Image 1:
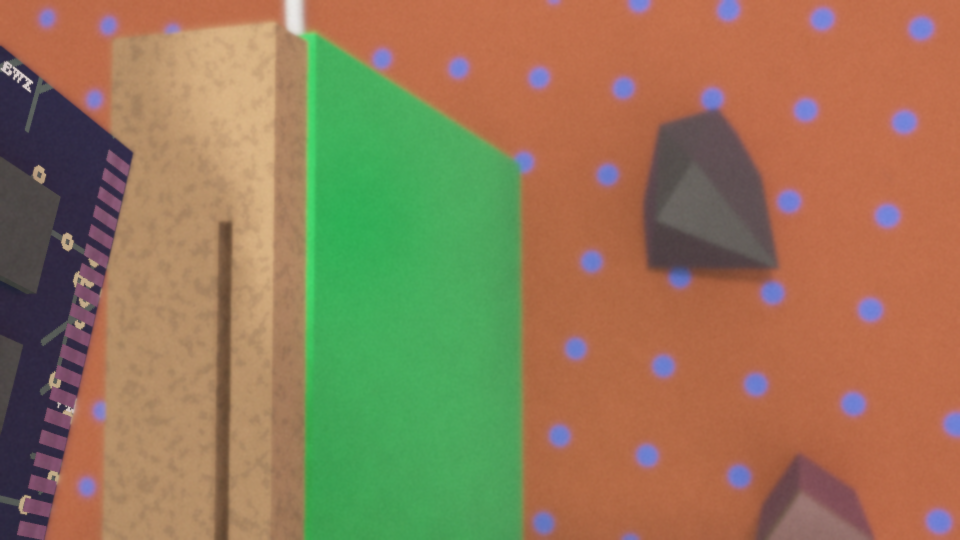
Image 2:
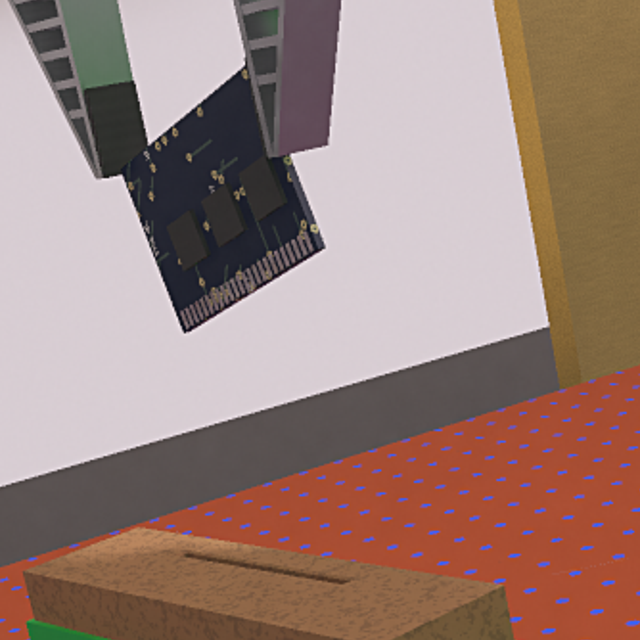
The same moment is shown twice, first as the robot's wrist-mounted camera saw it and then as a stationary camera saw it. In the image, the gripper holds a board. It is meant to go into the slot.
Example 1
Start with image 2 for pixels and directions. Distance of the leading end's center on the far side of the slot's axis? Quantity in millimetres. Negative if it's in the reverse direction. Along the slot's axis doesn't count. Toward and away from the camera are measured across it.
10.0

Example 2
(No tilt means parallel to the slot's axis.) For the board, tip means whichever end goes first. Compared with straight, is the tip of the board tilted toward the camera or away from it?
The tip is tilted 15° toward the camera.

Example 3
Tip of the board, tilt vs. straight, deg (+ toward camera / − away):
15°

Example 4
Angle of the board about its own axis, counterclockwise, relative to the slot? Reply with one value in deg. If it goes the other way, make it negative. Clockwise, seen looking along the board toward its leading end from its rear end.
-1

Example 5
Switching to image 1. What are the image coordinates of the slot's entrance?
(221, 398)

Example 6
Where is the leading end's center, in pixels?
(73, 391)

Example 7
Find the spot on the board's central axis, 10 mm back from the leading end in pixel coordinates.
(1, 362)

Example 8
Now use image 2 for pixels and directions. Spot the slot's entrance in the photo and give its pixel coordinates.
(260, 566)

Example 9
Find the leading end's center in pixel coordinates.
(250, 293)

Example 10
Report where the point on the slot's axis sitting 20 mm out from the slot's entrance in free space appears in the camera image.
(237, 461)

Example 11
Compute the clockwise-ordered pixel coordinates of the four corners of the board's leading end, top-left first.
(185, 333), (317, 251), (324, 249), (191, 331)

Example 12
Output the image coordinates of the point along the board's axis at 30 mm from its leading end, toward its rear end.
(191, 141)

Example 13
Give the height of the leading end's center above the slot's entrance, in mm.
48.0 mm

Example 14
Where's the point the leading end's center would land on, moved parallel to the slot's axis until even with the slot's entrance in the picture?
(302, 541)

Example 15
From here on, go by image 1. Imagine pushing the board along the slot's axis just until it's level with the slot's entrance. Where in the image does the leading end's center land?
(302, 374)
